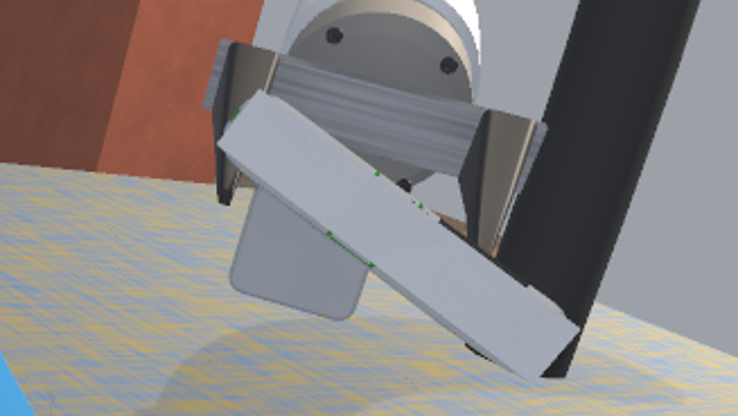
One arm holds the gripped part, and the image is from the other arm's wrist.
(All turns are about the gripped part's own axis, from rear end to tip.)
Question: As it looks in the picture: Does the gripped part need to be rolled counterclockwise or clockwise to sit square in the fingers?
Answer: Counterclockwise
